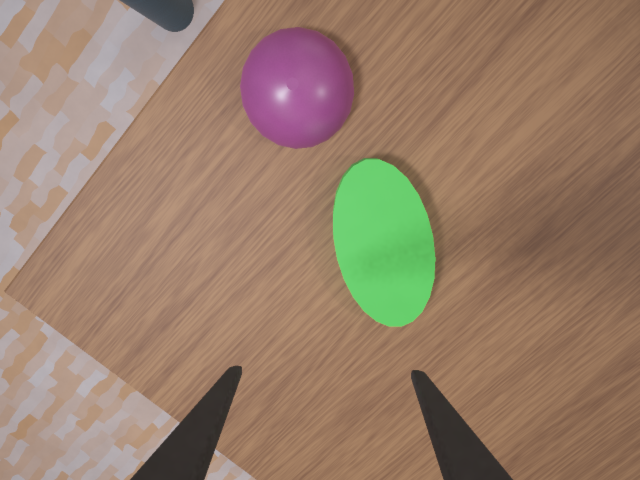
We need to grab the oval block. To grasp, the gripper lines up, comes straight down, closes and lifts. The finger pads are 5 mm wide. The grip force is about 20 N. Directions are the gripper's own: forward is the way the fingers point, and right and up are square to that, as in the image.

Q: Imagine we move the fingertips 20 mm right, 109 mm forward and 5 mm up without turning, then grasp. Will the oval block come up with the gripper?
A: No.

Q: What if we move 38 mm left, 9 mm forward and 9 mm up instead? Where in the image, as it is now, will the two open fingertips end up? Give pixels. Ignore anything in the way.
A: (159, 337) and (320, 341)

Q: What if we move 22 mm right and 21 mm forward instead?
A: (299, 345) and (450, 349)

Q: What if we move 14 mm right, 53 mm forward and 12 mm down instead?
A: (288, 334) and (416, 337)

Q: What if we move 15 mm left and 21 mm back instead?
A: (188, 402) and (381, 407)
